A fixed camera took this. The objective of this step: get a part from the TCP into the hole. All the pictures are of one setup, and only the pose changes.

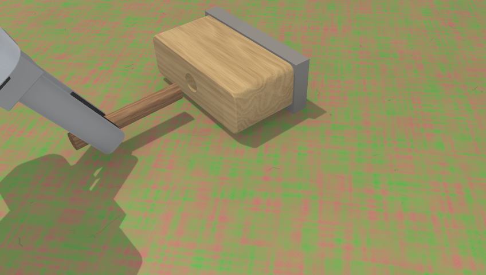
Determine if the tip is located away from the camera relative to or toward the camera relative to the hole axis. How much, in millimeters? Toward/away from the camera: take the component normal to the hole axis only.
Away, 1 mm
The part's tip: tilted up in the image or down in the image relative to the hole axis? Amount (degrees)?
Up, 1°
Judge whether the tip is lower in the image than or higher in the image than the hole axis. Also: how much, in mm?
Lower, 2 mm
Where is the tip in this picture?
(178, 90)
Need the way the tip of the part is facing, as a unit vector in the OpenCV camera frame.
[0.76, -0.44, 0.47]
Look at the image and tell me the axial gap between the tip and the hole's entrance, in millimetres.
13 mm

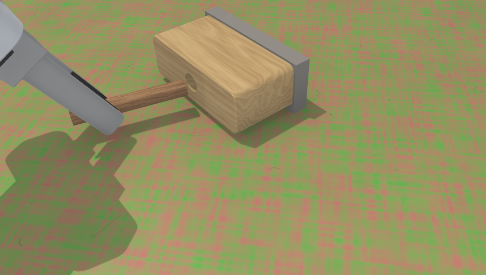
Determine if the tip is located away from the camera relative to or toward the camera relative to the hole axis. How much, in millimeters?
Away, 1 mm
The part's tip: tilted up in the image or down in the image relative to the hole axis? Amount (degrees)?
Down, 9°
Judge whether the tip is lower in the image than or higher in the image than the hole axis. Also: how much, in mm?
Lower, 1 mm
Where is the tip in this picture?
(185, 87)
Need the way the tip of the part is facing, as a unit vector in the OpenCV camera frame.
[0.92, -0.28, 0.26]
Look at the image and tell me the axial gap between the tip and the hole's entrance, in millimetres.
6 mm

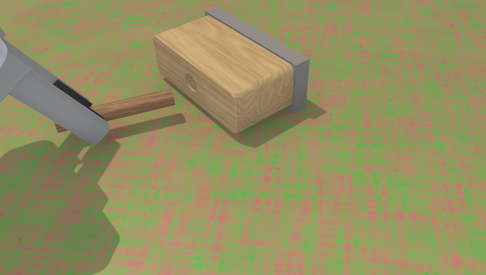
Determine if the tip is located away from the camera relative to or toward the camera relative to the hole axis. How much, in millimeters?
Away, 3 mm
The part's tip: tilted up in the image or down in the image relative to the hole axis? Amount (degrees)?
Down, 11°
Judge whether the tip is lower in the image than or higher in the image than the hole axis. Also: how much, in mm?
Lower, 4 mm
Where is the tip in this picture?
(172, 96)
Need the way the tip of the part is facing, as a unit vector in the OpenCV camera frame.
[0.94, -0.25, 0.23]
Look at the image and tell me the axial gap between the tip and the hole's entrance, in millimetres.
19 mm

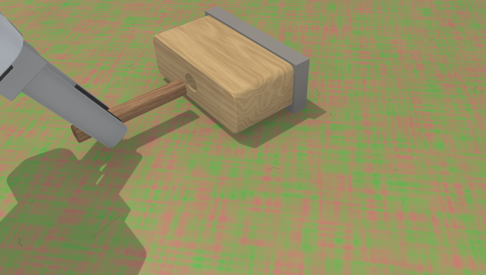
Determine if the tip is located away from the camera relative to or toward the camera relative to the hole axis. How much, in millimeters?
0 mm
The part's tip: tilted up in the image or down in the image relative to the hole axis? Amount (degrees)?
0°
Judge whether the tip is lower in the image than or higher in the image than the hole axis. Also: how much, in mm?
0 mm
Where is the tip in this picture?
(182, 86)
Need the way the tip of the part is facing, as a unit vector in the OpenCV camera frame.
[0.78, -0.42, 0.46]
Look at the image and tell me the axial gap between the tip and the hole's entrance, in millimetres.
9 mm

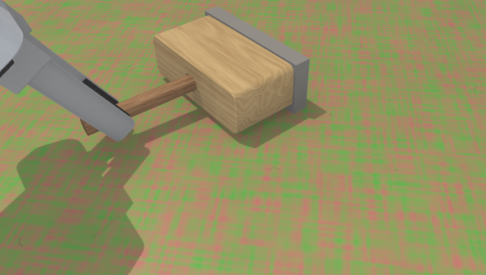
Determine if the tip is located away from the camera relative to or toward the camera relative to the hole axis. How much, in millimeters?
Toward, 4 mm
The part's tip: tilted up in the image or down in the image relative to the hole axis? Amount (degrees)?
Down, 1°
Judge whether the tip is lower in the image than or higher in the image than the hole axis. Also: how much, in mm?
0 mm
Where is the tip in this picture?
(192, 82)
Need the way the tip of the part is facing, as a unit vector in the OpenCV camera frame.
[0.82, -0.41, 0.40]
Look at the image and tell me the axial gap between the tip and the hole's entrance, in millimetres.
1 mm

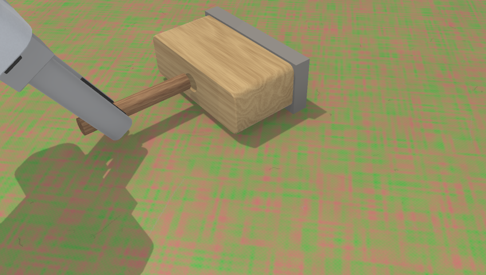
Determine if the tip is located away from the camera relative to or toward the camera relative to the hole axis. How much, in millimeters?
Away, 2 mm
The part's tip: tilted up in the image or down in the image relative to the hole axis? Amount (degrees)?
0°
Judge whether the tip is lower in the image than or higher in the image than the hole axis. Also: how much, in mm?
Higher, 3 mm
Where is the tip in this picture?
(186, 81)
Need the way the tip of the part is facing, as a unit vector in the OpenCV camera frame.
[0.78, -0.42, 0.47]
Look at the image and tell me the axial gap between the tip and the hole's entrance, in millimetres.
3 mm

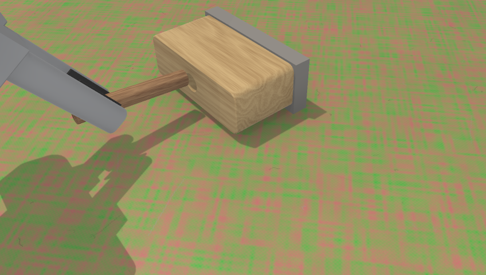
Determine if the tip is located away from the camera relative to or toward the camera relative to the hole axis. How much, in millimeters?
Toward, 5 mm
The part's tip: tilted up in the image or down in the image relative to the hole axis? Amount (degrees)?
Down, 4°
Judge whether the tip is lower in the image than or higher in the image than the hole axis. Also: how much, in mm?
Higher, 6 mm
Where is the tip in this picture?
(183, 77)
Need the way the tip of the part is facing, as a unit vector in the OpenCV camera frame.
[0.75, -0.35, 0.55]
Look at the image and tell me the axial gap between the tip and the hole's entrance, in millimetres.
6 mm

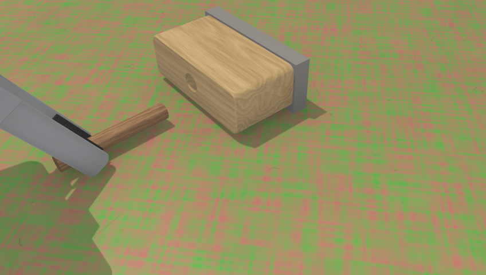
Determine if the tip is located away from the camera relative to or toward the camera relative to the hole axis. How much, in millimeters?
Away, 8 mm
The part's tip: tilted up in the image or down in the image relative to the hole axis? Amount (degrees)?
Up, 1°
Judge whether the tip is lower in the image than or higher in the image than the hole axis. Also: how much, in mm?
Lower, 12 mm
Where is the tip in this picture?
(163, 110)
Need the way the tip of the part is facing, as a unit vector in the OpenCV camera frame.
[0.75, -0.44, 0.48]
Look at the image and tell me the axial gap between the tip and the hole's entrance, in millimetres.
29 mm
